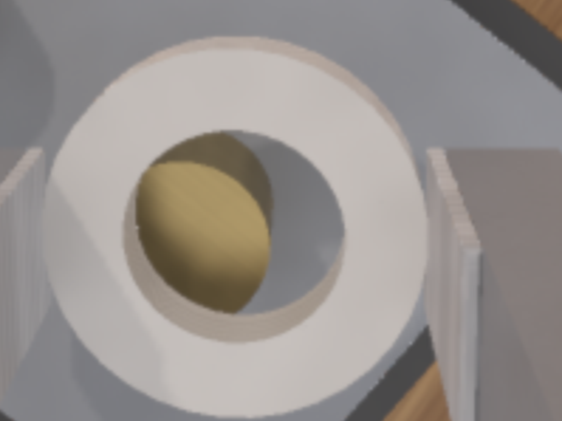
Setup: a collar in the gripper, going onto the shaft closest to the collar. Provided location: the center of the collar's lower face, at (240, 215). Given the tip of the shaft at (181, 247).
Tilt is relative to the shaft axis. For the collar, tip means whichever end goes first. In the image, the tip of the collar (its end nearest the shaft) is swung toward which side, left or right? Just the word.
right
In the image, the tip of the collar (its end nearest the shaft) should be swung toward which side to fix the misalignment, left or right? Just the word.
left
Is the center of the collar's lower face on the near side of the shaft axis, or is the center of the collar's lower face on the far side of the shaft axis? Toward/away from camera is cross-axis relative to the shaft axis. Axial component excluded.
Near side
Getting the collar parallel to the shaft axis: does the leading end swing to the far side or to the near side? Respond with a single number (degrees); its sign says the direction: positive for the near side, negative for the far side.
-1
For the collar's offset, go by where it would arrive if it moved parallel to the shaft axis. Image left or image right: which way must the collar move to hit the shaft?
Image left
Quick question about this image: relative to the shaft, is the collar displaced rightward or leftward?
It's displaced rightward.
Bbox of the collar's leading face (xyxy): [59, 35, 424, 385]
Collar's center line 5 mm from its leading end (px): (235, 230)
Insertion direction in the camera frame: [0.00, -0.17, 0.99]
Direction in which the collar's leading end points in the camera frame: [0.05, -0.17, 0.98]
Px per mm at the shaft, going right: 7.7
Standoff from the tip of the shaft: 6 mm
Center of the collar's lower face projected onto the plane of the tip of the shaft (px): (242, 199)
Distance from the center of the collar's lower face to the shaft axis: 10 mm
